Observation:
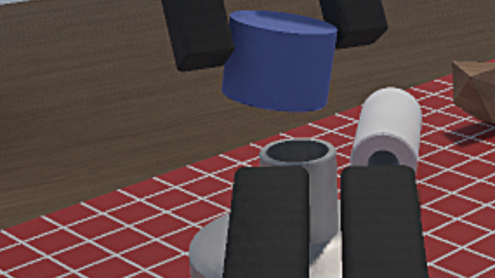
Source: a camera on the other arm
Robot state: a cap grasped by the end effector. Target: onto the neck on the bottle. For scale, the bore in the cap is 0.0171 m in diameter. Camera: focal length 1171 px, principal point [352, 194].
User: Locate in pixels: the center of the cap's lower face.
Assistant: [274, 97]

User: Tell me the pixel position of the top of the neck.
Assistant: [297, 150]

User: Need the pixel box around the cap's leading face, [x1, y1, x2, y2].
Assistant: [221, 83, 326, 112]

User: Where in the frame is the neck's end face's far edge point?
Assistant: [296, 137]

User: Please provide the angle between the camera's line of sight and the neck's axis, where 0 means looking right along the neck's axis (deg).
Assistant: 69 degrees

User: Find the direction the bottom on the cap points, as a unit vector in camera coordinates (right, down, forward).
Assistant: [-0.14, 0.94, 0.31]

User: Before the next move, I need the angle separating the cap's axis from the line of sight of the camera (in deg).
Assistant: 76 degrees

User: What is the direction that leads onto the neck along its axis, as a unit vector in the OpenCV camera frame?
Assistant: [0.03, 0.92, 0.39]

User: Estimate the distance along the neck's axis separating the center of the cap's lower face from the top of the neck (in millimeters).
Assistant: 19 mm

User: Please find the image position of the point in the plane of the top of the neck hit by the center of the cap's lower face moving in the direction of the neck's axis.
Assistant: [279, 188]

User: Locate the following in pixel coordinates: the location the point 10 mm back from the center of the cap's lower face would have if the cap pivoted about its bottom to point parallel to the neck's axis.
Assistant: [271, 46]

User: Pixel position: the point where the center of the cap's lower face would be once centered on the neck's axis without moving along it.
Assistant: [293, 65]

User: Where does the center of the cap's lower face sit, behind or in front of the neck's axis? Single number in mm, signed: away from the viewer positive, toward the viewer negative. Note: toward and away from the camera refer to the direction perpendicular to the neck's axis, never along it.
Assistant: -20

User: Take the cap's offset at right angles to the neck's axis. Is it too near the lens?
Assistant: Yes

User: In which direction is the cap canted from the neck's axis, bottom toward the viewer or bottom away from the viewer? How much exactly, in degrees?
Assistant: toward, 4 degrees

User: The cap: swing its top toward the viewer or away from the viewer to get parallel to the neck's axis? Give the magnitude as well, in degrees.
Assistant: toward, 4 degrees

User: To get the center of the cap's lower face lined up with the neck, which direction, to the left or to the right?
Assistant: right

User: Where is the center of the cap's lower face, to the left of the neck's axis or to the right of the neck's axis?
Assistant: left

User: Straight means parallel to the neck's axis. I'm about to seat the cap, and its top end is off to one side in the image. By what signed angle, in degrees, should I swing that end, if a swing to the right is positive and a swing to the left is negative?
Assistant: -10°

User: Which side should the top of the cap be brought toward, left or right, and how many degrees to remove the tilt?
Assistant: Left, 10°
